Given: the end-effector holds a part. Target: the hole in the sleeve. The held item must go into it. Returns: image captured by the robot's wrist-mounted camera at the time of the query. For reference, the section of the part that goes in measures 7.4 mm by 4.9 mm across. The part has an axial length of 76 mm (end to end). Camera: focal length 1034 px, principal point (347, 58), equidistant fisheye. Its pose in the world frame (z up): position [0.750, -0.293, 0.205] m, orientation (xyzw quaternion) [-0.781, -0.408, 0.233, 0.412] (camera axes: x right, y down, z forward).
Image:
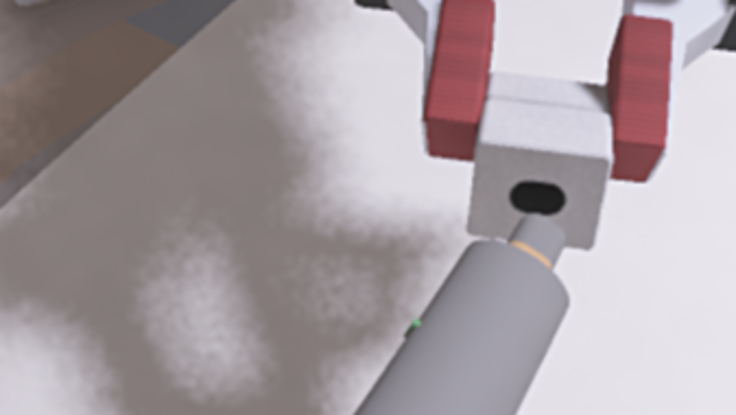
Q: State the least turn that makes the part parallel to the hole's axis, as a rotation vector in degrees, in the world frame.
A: [-1, 2, 15]
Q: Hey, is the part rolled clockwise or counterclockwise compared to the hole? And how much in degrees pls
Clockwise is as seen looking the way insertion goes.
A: Clockwise, 21°
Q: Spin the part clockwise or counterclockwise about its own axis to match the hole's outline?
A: Counterclockwise
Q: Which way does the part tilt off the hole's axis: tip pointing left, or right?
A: Right
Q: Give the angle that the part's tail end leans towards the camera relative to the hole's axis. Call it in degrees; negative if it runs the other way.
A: 1
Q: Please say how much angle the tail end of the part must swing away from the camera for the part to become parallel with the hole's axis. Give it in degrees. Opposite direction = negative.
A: 1
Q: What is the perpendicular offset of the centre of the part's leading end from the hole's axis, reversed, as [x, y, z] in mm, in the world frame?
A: [-0.8, -0.9, -0.9]
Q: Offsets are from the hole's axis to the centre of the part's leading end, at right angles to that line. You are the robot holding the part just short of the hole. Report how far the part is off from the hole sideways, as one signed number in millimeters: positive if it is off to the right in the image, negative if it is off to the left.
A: +1 mm
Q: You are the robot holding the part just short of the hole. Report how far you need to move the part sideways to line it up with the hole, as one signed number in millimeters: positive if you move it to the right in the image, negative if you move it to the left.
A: -1 mm
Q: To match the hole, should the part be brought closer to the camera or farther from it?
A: Farther
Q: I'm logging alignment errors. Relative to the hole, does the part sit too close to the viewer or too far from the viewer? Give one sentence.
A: It sits too close to the viewer.
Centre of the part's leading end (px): (543, 232)
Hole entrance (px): (537, 198)
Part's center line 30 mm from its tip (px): (466, 366)
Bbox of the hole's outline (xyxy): [509, 181, 565, 215]
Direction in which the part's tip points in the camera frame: [0.44, -0.39, 0.80]
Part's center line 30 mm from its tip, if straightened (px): (530, 381)
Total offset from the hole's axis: 1 mm
